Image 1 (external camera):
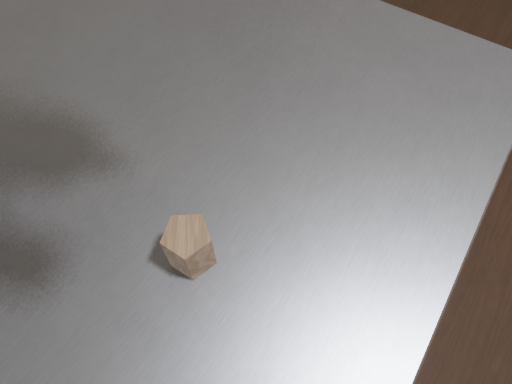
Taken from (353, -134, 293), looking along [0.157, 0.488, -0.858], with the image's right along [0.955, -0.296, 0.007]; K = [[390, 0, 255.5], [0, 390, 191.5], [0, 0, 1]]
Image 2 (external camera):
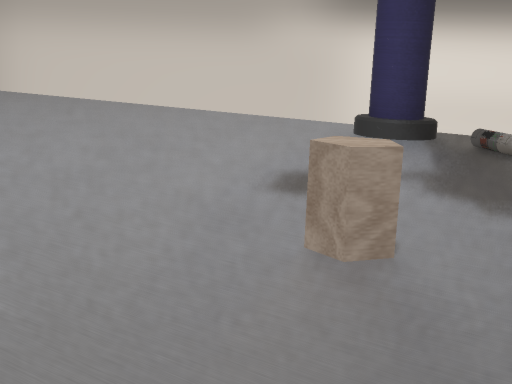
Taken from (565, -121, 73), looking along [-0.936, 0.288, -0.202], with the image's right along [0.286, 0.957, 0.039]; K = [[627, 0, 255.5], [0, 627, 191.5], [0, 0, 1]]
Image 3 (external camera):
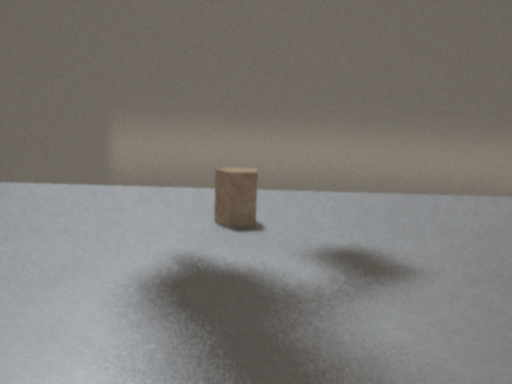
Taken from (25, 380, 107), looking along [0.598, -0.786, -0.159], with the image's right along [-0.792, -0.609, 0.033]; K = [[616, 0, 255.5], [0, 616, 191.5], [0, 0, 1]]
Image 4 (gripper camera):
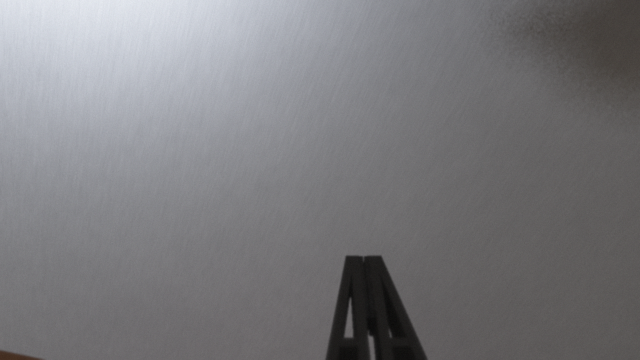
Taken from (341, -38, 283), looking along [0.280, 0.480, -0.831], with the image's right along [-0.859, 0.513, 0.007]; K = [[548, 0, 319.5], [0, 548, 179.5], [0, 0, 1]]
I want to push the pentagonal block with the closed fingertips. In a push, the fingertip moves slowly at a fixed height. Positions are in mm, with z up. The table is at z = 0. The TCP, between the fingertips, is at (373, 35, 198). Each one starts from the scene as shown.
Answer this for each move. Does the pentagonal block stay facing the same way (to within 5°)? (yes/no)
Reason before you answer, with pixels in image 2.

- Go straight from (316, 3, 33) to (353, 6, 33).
Center of mass: (353, 196)
Path: (360, 158) to (407, 173)
Looking along the push, its line passes 16 mm left of the center of mass.
Pushing on the left turns it clockwise.
Answer: no

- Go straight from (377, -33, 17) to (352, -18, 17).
Center of mass: (353, 196)
Path: (338, 232) to (349, 213)
The line of the push goes through the center of mass.
That leaves almost no lever to turn it.
Answer: yes

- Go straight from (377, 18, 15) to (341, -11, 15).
Center of mass: (353, 196)
Path: (467, 233) to (351, 213)
The line of the push goes through the center of mass.
That leaves almost no lever to turn it.
Answer: yes

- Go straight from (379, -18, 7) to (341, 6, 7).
Center of mass: (353, 196)
Path: (379, 260) to (388, 229)
Looking along the push, its line passes 14 mm right of the center of mass.
Pushing on the right turns it counterclockwise.
Answer: no

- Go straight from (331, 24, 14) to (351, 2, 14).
Center of mass: (353, 196)
Path: (416, 207) to (394, 220)
Looking along the push, its line passes 16 mm left of the center of mass.
Pushing on the left turns it clockwise.
Answer: no

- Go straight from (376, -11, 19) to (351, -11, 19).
Center of mass: (353, 196)
Path: (395, 225) to (363, 209)
The line of the push goes through the center of mass.
That leaves almost no lever to turn it.
Answer: yes
